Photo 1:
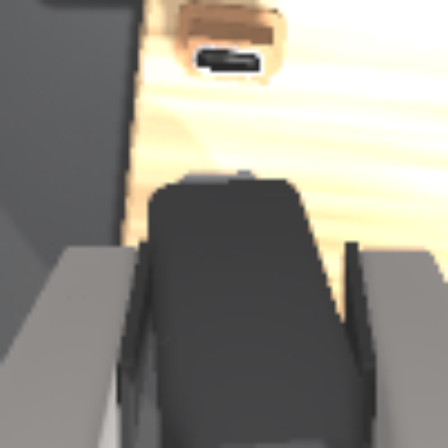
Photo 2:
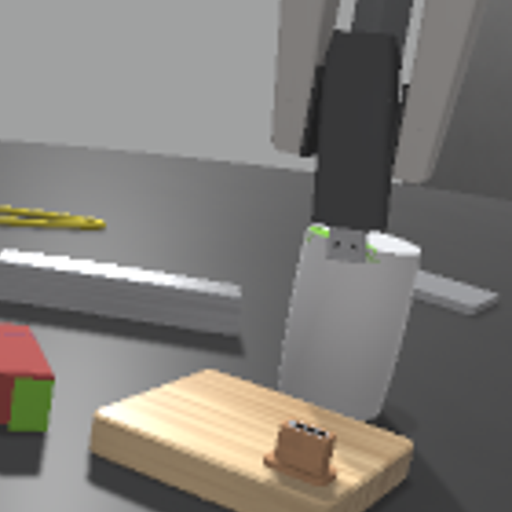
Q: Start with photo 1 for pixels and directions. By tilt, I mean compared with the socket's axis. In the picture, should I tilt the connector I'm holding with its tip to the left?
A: No
